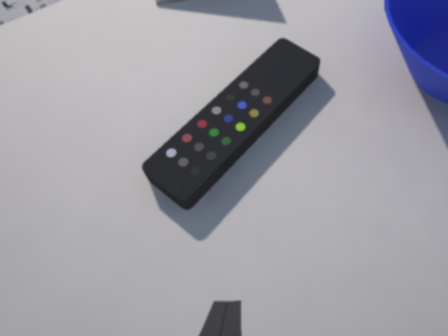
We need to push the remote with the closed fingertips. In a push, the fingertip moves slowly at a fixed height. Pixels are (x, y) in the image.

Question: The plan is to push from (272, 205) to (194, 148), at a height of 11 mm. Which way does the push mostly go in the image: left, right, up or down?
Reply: left

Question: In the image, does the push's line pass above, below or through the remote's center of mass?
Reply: Below it

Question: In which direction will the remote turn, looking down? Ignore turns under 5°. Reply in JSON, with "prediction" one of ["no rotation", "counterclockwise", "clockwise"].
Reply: {"prediction": "clockwise"}
